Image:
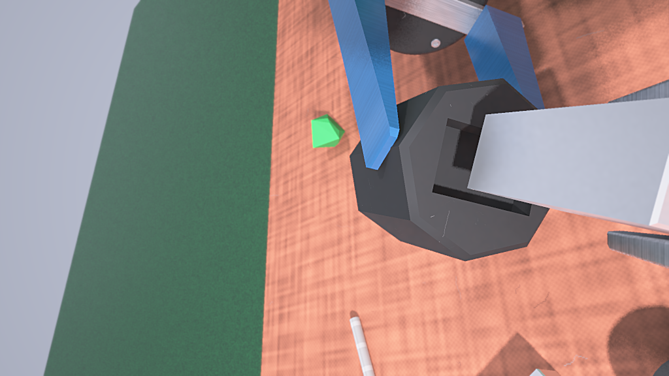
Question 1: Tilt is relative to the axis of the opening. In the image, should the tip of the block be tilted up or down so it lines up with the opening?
down
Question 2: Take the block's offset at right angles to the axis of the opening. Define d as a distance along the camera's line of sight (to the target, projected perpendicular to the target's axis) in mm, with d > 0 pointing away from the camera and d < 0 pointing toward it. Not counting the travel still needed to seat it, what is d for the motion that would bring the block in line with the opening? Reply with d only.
-3.7
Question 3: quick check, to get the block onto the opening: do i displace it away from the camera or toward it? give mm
toward the camera, 3.7 mm
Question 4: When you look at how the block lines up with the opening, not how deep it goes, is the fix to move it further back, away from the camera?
No
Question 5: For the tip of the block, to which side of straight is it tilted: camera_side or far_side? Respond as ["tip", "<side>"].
["tip", "far_side"]
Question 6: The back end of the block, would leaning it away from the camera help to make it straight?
Yes
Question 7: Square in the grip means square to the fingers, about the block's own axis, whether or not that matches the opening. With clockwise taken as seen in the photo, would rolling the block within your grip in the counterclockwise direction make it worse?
No
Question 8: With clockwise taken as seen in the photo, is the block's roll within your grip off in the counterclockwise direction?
No
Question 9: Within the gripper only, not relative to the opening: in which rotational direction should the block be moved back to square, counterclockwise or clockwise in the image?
Counterclockwise
